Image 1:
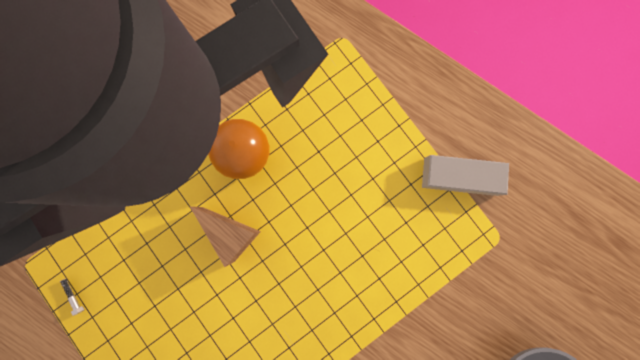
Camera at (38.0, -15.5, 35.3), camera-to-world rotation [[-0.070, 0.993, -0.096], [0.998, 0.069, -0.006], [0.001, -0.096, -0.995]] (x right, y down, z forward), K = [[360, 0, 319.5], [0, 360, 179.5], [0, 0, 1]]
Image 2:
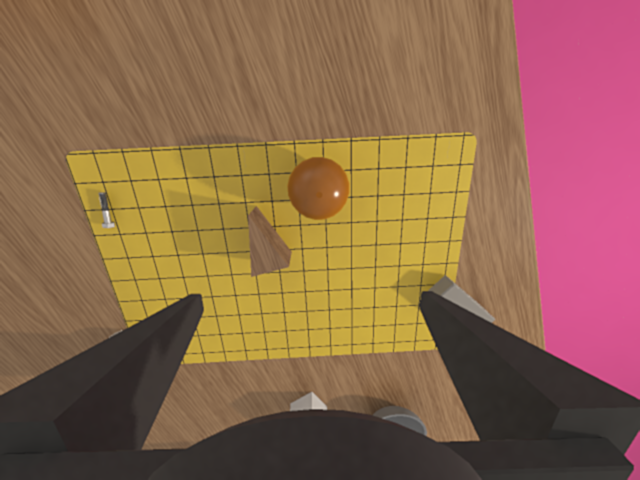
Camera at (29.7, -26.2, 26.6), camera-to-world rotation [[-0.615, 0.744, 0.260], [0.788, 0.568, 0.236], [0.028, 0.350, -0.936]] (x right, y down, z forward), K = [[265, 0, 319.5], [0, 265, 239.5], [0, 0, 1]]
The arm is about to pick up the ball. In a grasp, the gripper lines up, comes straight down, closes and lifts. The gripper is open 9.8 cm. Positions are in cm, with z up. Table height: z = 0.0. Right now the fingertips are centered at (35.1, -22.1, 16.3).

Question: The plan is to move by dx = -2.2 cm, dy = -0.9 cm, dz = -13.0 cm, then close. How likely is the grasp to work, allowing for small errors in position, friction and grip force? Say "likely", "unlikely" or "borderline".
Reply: likely

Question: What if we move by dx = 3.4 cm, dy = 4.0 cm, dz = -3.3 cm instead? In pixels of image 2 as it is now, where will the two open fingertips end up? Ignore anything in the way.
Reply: (252, 340) and (406, 338)

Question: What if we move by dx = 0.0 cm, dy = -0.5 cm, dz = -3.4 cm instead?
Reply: (218, 262) and (391, 261)
